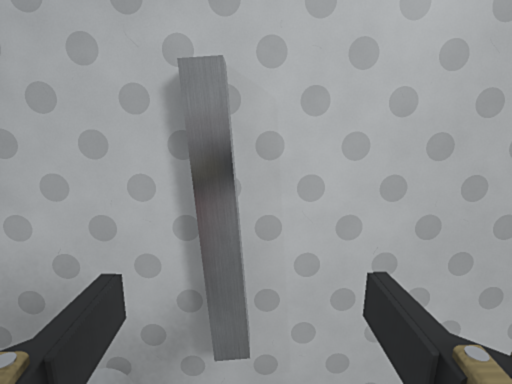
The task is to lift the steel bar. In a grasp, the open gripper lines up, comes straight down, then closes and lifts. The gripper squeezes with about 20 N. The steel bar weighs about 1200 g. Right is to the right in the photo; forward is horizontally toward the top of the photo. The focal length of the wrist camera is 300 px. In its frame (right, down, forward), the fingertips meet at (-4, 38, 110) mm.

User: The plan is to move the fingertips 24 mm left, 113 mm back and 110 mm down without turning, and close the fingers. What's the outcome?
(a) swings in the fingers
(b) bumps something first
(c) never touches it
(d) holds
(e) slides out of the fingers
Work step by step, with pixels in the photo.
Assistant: Open fingertips: (162, 343) and (272, 342)
Their height above the table: 9 mm
Way in: clear.
The fingers overlap it by 18 mm from their tips.
Width at the pads: 26 mm
Once gripped, the pads press on it head-on.
Weight: about 1200 g
Center of mass: (219, 220), 104 mm horizontally from the middle of where it's gripped
That's more twist than the pads can resist.
Answer: a

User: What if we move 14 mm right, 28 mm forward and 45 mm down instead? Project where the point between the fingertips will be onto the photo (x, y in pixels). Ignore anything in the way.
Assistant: (273, 191)

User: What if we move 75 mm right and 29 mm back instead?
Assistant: (435, 356)

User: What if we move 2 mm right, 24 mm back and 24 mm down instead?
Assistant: (251, 311)

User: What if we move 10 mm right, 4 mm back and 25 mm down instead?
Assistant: (268, 270)
